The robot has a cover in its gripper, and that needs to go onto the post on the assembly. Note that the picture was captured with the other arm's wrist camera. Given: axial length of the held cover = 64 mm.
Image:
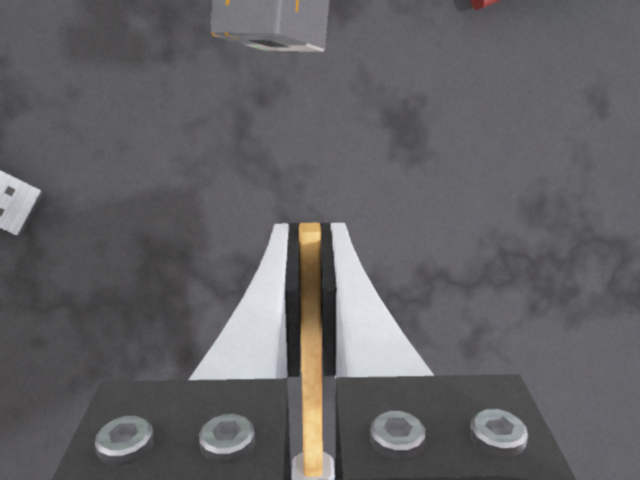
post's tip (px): (309, 227)
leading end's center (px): (269, 43)
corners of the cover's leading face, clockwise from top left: (207, 34), (277, 35), (326, 52), (263, 50)
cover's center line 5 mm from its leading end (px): (272, 5)
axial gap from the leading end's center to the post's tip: 28 mm
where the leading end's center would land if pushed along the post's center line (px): (275, 237)
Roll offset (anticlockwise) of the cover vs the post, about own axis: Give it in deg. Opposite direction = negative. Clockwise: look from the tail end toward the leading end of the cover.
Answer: -29.6
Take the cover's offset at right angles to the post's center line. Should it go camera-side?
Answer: No.
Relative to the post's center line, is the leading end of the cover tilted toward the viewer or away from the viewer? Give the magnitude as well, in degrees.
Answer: toward, 5.6°
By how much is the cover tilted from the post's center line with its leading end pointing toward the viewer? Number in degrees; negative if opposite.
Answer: 5.6
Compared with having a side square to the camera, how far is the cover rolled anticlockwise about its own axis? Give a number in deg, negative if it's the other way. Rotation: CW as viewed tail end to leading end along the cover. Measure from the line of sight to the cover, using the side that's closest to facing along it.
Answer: -33.6
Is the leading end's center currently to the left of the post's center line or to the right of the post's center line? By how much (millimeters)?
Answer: left, 5 mm
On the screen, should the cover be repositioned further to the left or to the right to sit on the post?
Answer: It should be repositioned further to the right.
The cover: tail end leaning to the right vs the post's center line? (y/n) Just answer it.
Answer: yes
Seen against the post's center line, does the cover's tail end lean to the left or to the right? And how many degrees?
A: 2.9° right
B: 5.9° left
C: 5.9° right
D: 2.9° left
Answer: C
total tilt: 8.1°
